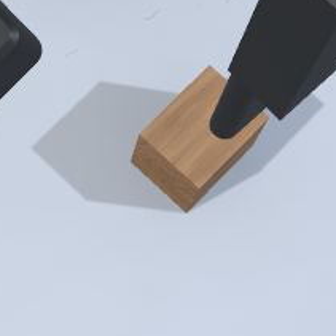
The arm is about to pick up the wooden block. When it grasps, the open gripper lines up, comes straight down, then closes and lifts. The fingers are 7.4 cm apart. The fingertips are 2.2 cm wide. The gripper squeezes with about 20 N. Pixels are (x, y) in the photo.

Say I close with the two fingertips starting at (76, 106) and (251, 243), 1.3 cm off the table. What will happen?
It's held firmly, and lifts cleanly.
